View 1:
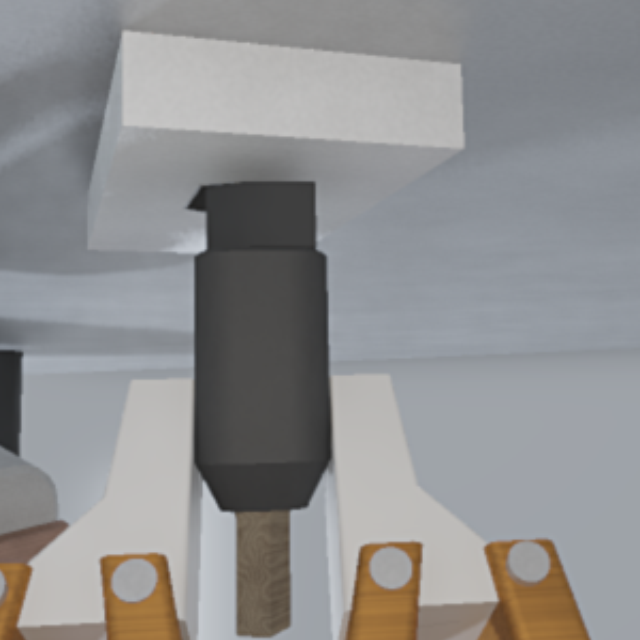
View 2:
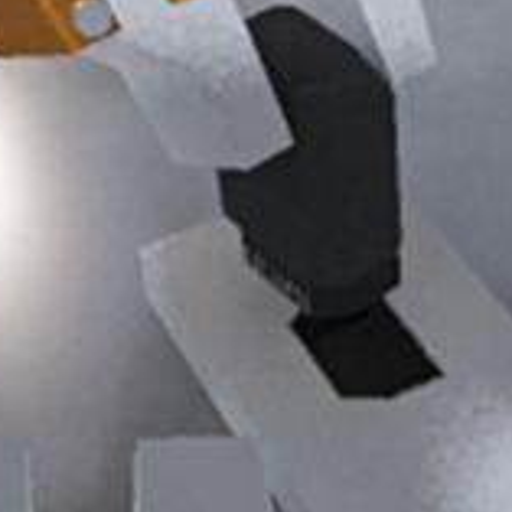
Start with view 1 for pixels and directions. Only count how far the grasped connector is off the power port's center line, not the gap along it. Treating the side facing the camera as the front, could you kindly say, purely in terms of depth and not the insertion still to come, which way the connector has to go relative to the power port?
Toward the back
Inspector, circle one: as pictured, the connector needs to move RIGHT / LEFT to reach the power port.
Left
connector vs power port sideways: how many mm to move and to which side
2.8 mm, left
